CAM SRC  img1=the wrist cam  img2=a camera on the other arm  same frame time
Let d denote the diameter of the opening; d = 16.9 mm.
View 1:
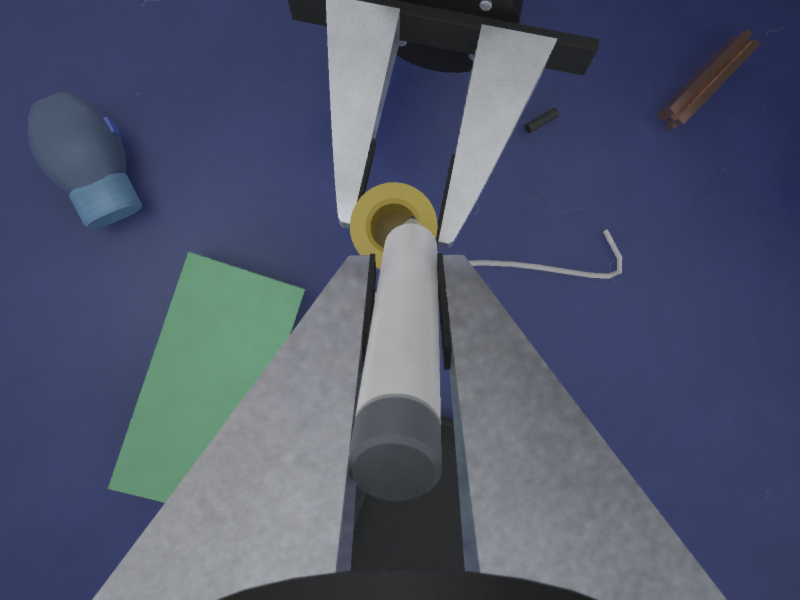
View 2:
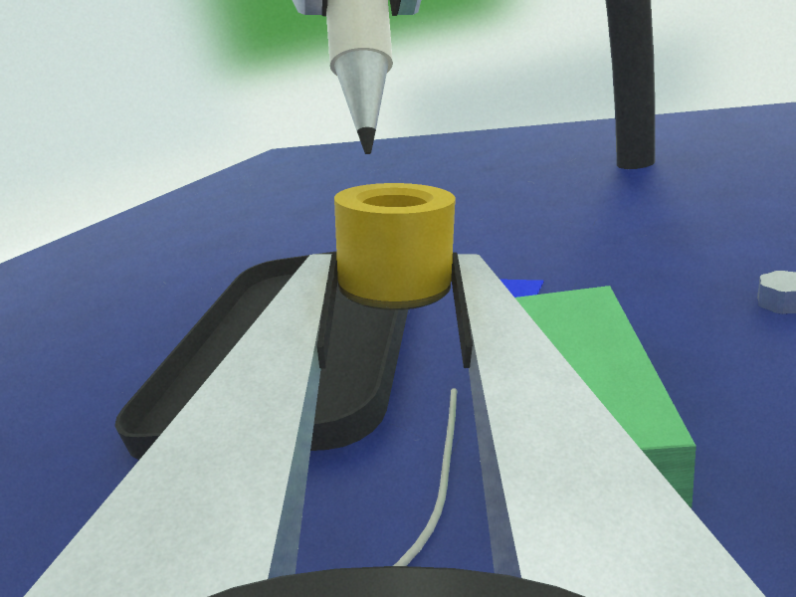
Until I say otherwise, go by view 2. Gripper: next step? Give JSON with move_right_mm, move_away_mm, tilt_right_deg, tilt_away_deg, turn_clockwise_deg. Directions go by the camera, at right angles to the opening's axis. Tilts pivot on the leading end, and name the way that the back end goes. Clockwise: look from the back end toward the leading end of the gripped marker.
{"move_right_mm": 6.7, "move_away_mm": 2.4, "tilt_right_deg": 4, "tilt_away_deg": -31, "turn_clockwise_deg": 0}
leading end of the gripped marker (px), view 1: (412, 218)
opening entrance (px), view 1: (393, 226)
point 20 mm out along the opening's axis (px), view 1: (390, 218)
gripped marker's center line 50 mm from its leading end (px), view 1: (407, 294)
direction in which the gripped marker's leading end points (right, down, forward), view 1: [0.05, -0.52, 0.85]
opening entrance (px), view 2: (394, 196)
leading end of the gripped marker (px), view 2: (368, 153)
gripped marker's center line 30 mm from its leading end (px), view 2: (359, 38)
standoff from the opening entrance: 11.5 mm
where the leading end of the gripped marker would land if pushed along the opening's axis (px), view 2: (368, 199)
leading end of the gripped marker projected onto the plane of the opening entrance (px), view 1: (413, 223)
